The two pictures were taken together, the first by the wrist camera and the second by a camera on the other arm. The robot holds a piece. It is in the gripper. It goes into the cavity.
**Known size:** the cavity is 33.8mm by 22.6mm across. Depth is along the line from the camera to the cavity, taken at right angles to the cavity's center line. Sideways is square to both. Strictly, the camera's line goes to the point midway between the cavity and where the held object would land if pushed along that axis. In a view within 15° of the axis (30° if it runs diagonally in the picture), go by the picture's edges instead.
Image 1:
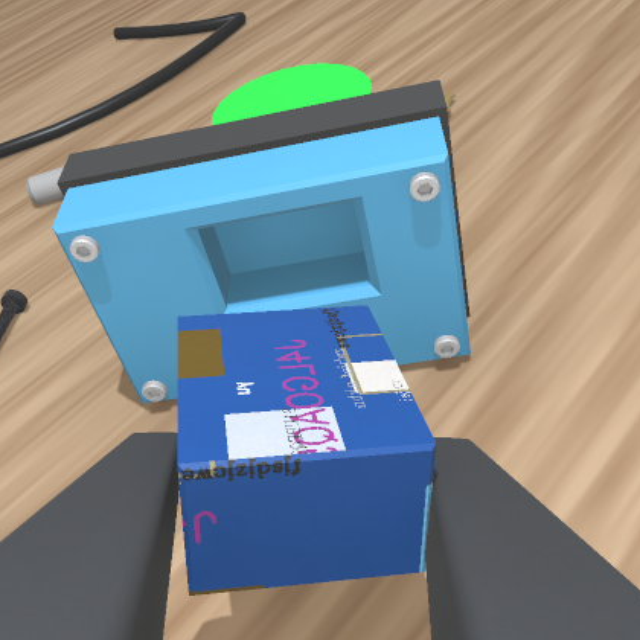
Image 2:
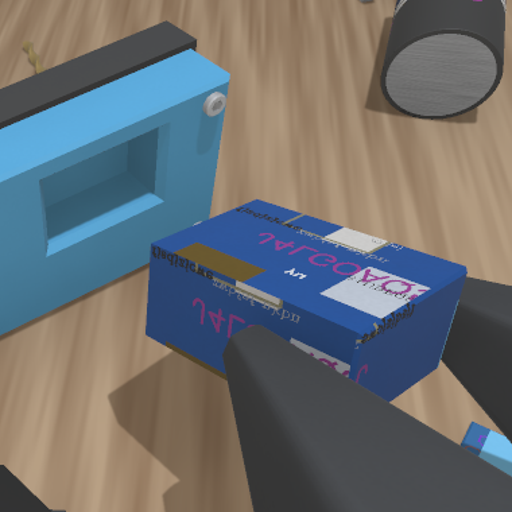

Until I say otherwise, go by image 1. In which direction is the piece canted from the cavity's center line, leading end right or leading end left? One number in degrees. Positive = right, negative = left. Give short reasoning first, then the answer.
Leading end at x=274, y=364
30 mm back along its center line: x=296, y=461
If it were straight, that would be at x=268, y=500
The difference has a component of 25.6 px right
At about 6.66 px/mm, that's 25.6 / 6.66 = 3.8 mm
Its rear end leans asin(3.8 / 30) = 7° that way, so its leading end points left
Answer: -7
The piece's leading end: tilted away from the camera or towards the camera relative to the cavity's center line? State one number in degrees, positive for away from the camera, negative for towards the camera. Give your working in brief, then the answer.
If it were straight, the piece would be seen about 44° from end-on
It's seen about 29° from end-on
Its rear end leans 44 - 29 = 15° towards the camera, so its leading end points away from the camera
Answer: +15
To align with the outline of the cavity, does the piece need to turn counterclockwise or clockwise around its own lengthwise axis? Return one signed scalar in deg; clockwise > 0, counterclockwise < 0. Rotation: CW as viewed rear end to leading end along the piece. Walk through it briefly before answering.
Across its leading end, its midline runs from x=186, y=370 to x=361, y=358
Matched to the cavity, that would run from x=189, y=387 to x=359, y=340
So it's rolled about 13° clockwise
Answer: -13
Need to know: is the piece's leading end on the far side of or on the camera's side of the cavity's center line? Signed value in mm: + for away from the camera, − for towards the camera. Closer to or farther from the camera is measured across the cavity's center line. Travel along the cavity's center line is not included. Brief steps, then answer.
Image 1: leading end at x=274, y=364, cavity at x=286, y=263
Image 2: leading end at x=199, y=264, cavity at x=106, y=191
Let g be the gap along the axis, d the offset away from image 1's camera, and s the offset to the right in image 1
s ≈ -1.4 mm
In image 1 it looks 18.2 mm out along the axis: 0.6 g + 0.8 d + 0.01 s = 18.2
In image 2 it looks -2.5 mm across the axis (down is positive): 0.74 d - 0.68 s = -2.5
Solving: g = 36.6 mm, d = -4.7 mm
Answer: -4.7
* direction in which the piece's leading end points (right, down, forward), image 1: [-0.14, -0.45, 0.88]
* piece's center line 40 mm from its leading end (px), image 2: x=379, y=342
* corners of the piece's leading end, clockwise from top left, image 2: x=150, y=244, x=251, y=201, x=241, y=282, x=145, y=329
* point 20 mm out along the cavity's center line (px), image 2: x=153, y=236
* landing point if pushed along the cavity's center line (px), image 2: x=105, y=177
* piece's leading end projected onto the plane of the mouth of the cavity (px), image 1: x=280, y=245
